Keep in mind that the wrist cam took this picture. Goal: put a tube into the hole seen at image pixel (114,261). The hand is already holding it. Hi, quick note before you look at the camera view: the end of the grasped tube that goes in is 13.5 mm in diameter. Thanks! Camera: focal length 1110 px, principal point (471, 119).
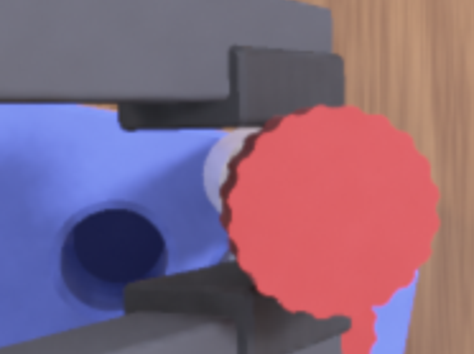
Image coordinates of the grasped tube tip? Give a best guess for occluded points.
(252, 174)
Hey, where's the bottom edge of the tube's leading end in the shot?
(251, 217)
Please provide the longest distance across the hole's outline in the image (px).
110 px
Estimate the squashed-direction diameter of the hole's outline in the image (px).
103 px
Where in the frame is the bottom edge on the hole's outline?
(114, 313)
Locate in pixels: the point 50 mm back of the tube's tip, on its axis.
(299, 195)
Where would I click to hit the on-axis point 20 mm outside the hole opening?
(109, 279)
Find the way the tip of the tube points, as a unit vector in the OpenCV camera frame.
[-0.28, 0.01, 0.96]
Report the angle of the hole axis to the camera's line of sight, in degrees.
7°
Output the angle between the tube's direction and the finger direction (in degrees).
39°
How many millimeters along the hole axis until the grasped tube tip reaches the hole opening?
Hard to tell from nearly end-on: roughly 0 to 15 mm. A side view would settle it.
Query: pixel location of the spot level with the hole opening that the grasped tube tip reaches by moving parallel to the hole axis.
(249, 173)
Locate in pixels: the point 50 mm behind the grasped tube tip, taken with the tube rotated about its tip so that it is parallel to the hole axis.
(298, 195)
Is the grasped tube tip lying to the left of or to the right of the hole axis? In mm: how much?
right, 19 mm
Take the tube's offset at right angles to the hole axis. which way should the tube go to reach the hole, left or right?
left
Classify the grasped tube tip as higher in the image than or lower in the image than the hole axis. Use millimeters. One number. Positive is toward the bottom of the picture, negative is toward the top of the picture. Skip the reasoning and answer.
-12
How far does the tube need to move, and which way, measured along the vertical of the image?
12 mm toward the bottom
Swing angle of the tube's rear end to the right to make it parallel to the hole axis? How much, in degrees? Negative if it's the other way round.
0
